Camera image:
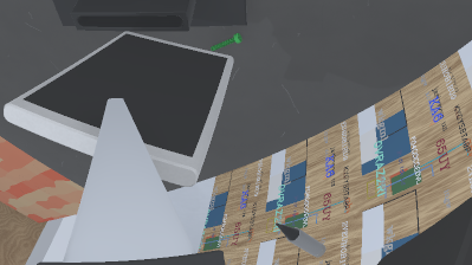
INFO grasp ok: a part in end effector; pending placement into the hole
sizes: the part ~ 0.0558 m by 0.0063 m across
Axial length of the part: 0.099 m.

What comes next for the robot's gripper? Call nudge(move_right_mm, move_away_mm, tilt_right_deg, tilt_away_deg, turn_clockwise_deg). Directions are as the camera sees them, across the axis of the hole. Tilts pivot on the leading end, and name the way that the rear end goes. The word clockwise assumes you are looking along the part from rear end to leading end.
nudge(-27.4, 4.2, 10, 28, -14)

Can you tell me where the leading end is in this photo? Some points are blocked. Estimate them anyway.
[176, 49]

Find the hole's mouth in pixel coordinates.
[127, 22]

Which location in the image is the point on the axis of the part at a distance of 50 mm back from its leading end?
[147, 84]

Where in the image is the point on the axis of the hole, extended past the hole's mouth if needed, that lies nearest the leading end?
[121, 37]

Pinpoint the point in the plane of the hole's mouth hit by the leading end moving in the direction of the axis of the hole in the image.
[180, 33]
